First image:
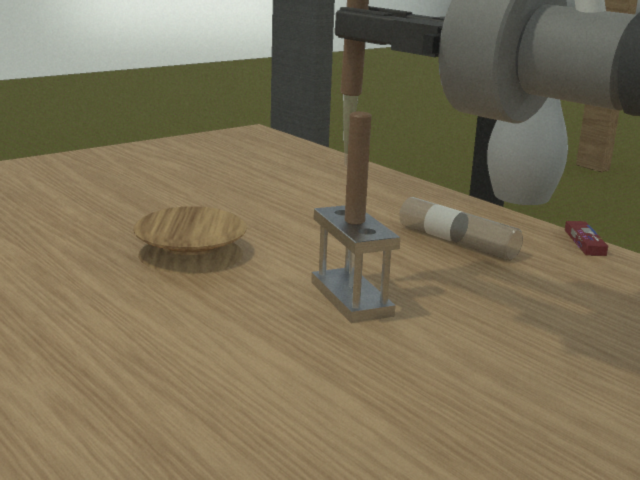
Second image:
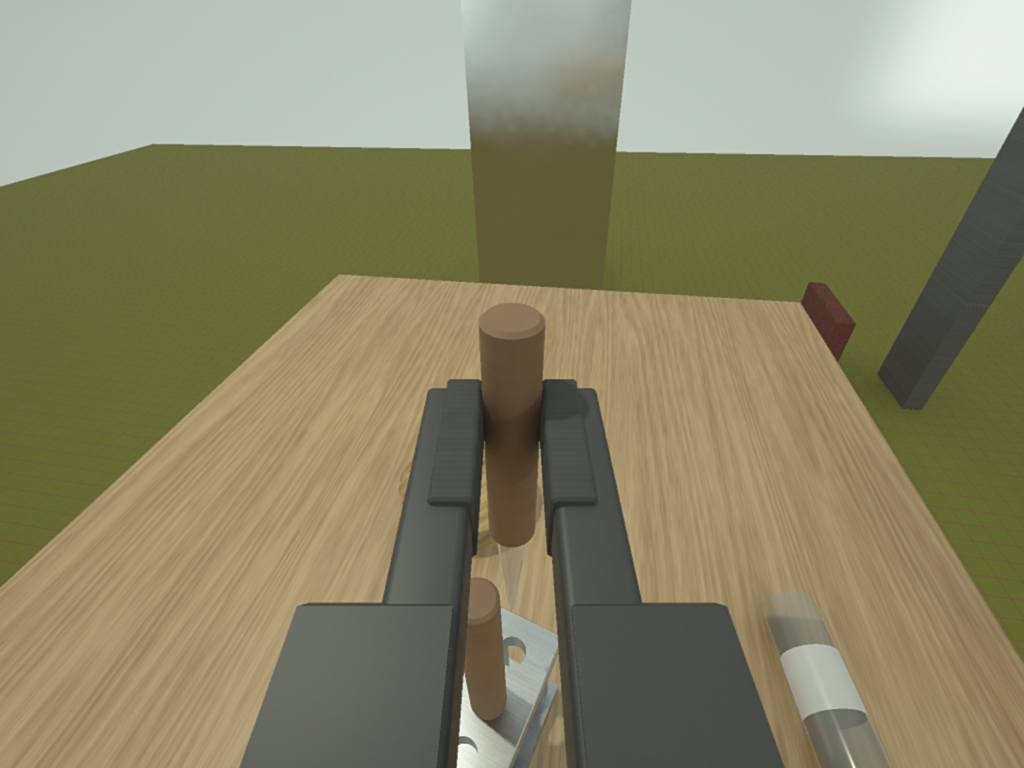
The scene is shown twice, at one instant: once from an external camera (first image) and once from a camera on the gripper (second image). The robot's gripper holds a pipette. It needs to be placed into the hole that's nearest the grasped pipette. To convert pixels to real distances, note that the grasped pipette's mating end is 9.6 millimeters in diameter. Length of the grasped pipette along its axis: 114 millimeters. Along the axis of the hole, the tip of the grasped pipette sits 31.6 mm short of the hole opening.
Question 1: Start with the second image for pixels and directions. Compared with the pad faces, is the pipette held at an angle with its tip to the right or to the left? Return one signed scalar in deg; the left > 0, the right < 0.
0
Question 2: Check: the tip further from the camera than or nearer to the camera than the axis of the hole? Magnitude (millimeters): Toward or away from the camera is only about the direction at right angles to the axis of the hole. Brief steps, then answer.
The second image: tip at (511, 608), hole at (511, 651)
The first image: tip at (345, 165), hole at (343, 212)
Let g be the gap along the axis, d the offset away from the second image's camera, and s the offset to the right in the second image
s ≈ 0.7 mm
In the second image it looks 12.9 mm out along the axis: 0.4 g + 0.92 d = 12.9
In the first image it looks 30.2 mm out along the axis: 0.95 g + 0.19 d + 0.26 s = 30.2
Solving: g = 31.5 mm, d = 0.3 mm
Final answer: Further, 0.3 mm
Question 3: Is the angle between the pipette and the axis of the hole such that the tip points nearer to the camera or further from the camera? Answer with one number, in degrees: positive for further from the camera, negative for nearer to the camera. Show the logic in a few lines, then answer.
If it were straight, the pipette would be seen about 27° from end-on
It's seen about 27° from end-on
Its top leans 27 - 27 = 0°
Final answer: 0
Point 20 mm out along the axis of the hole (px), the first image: (344, 183)
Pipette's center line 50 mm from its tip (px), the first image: (351, 86)
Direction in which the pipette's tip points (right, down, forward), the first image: [-0.06, 0.93, 0.35]
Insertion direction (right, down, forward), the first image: [-0.04, 0.93, 0.36]
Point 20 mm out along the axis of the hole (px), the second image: (510, 625)
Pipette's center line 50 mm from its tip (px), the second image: (511, 519)
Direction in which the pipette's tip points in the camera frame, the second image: [0.00, 0.78, 0.62]
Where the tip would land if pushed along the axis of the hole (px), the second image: (513, 650)
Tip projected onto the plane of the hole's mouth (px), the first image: (343, 212)
